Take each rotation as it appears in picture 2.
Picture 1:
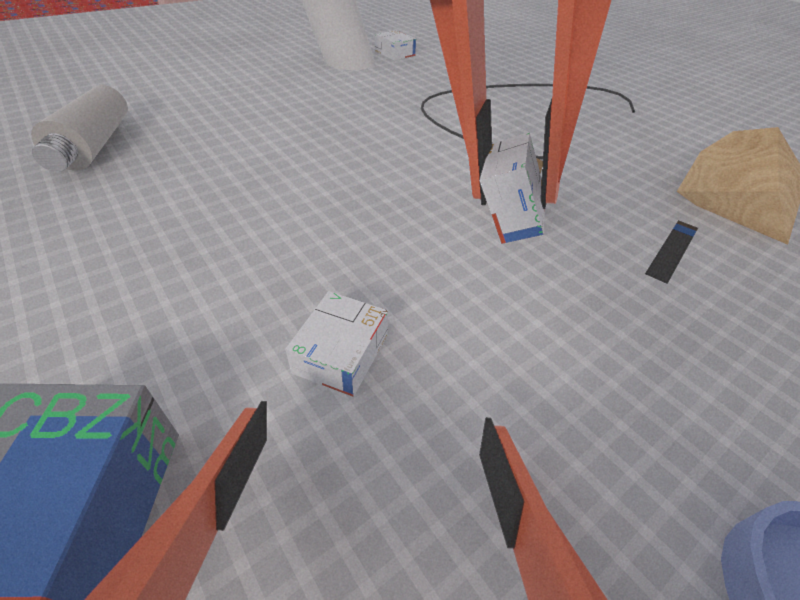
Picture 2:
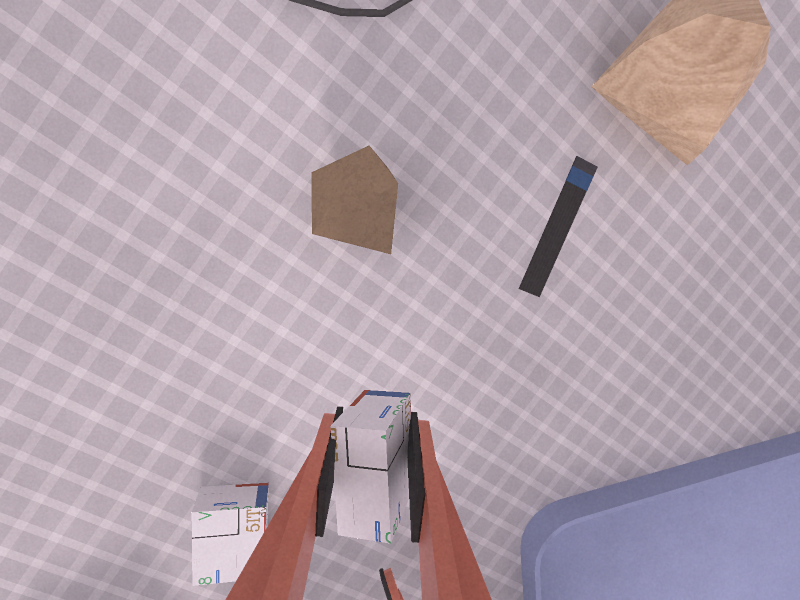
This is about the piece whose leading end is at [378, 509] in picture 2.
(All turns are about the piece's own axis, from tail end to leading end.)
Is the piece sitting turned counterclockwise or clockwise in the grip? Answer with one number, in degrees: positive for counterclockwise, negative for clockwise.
-16.6

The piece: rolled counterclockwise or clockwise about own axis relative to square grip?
Clockwise
